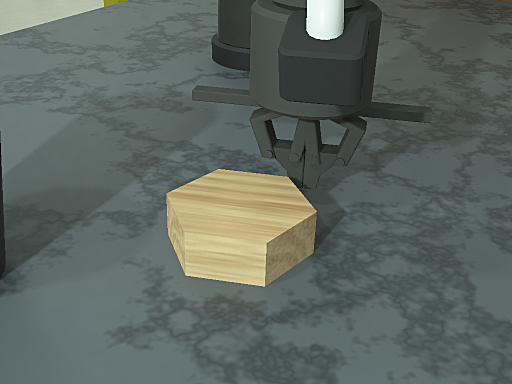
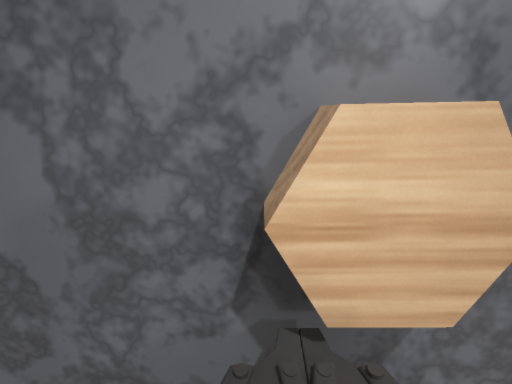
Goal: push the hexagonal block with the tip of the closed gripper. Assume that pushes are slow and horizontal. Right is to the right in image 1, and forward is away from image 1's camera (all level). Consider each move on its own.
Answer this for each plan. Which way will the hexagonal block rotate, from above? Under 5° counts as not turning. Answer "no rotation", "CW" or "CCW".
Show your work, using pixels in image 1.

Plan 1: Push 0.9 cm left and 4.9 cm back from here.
Center of mass: (239, 223)
Path: (303, 183) to (291, 227)
Looking along the push, its line passes 2.7 cm left of the center of mass.
Pushing on the left turns it clockwise.
Answer: CW

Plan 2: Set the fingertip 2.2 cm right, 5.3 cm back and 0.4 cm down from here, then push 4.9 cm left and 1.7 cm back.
Center of mass: (239, 223)
Path: (352, 239) to (258, 255)
Looking along the push, its line passes 2.7 cm left of the center of mass.
Pushing on the left turns it clockwise.
Answer: CW

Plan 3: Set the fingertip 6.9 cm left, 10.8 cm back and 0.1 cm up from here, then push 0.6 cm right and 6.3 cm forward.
Center of mass: (239, 223)
Path: (163, 292) to (189, 218)
Looking along the push, its line passes 2.6 cm left of the center of mass.
Pushing on the left turns it clockwise.
Answer: CW
